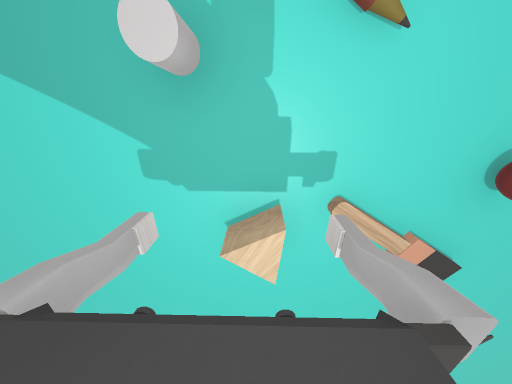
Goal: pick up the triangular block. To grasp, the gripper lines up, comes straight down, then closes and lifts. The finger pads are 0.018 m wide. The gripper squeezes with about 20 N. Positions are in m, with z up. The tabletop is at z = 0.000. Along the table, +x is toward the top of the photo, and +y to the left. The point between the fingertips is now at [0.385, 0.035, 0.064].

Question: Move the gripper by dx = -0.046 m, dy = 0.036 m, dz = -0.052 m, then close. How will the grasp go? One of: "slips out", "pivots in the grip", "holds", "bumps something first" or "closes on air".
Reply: bumps something first

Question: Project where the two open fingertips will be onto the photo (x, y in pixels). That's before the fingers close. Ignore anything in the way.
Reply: [158, 233] and [264, 235]

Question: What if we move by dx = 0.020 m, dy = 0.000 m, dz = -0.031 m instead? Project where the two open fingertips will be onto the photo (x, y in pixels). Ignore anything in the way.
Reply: [172, 178] and [316, 180]

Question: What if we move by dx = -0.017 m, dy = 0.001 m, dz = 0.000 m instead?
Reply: [161, 246] and [321, 249]
